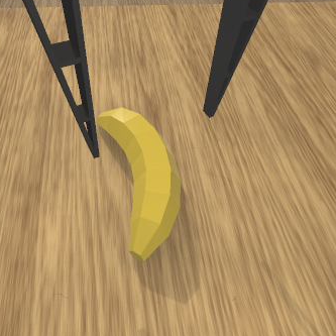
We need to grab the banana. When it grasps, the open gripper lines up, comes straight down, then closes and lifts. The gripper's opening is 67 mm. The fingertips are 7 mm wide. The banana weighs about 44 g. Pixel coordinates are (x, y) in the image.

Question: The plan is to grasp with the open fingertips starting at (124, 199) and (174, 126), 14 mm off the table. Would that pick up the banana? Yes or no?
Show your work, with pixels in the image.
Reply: Way in: clear.
The fingers overlap it by 10 mm from their tips.
They meet a corner or a slope.
That's too steep for friction to hold.
Answer: No
